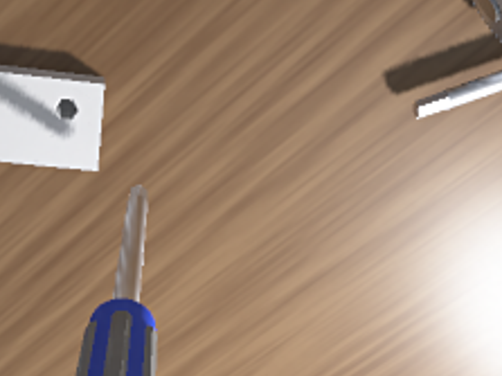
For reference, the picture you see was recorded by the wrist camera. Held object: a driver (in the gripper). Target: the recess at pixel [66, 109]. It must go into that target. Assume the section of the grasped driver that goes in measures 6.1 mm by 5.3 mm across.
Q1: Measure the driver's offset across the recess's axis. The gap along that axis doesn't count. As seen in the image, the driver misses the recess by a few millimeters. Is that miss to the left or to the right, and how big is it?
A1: To the right, 21.2 mm

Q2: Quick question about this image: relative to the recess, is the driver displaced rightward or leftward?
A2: It's displaced rightward.

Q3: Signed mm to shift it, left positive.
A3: 21.2 mm

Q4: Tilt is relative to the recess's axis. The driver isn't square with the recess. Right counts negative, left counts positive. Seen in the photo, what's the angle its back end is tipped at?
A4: 5°

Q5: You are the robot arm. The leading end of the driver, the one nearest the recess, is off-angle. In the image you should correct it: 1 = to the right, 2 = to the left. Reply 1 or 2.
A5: 2

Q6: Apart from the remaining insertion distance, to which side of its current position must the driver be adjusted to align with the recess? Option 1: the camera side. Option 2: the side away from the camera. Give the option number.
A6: 1

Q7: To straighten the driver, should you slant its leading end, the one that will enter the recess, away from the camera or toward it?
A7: toward

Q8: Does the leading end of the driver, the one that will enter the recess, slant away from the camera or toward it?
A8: away

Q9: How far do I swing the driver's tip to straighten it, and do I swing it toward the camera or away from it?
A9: 4°, toward the camera
